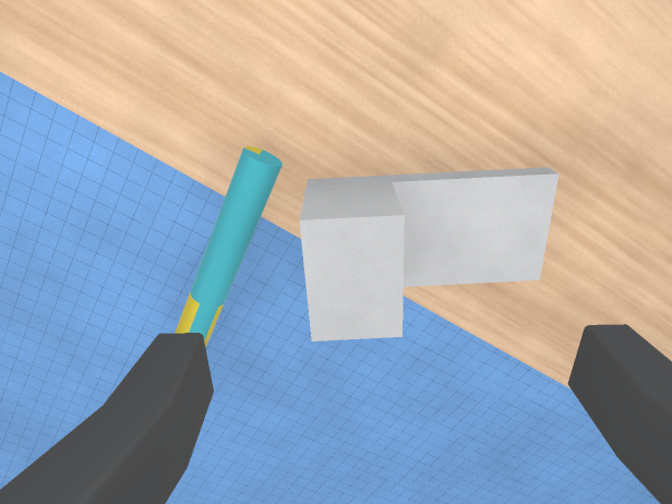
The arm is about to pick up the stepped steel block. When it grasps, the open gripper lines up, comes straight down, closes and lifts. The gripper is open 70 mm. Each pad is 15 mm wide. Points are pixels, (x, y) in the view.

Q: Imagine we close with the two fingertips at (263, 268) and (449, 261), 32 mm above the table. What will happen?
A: It's held firmly, and lifts cleanly.
